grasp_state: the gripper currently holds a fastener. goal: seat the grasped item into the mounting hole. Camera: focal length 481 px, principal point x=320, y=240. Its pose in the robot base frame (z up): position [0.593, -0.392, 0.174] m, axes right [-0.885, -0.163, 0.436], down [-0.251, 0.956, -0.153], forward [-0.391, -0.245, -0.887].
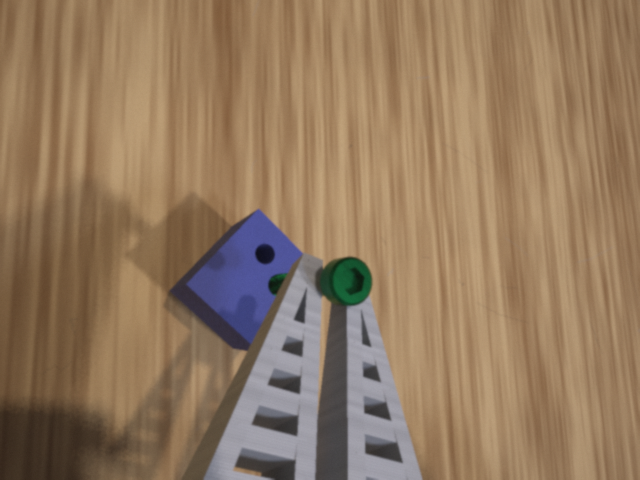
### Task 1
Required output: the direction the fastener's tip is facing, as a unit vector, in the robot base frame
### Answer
[-0.01, -0.05, -1.00]
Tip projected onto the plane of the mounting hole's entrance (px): x=251, y=290

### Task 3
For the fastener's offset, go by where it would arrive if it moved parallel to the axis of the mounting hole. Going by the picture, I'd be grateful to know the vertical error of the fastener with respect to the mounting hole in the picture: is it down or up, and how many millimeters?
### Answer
Down, 9.6 mm

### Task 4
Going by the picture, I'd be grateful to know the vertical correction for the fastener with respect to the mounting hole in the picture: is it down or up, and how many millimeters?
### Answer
Up, 9.6 mm

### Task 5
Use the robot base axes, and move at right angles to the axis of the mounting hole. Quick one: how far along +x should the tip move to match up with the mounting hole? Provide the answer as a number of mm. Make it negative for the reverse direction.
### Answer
-2.1
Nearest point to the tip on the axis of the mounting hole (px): x=293, y=243
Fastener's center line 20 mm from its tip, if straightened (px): x=309, y=279
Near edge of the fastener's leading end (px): x=268, y=288
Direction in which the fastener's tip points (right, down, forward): [-0.42, 0.10, 0.90]

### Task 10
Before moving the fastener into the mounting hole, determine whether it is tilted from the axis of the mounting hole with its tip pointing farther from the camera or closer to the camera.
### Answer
Farther

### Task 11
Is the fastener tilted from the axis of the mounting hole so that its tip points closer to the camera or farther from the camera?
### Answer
Farther
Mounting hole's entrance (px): x=265, y=253
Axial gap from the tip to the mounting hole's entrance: 23.1 mm
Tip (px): x=278, y=285

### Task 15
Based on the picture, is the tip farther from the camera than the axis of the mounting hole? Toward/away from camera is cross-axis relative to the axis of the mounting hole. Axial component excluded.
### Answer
No

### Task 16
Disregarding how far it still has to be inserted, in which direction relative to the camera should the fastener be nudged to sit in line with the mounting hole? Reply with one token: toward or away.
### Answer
away
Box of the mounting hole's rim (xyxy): [255, 243, 274, 264]

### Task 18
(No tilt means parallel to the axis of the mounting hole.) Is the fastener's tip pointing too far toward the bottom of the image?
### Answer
No

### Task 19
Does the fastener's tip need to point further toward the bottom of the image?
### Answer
Yes
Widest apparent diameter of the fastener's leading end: 22 px
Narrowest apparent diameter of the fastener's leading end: 21 px
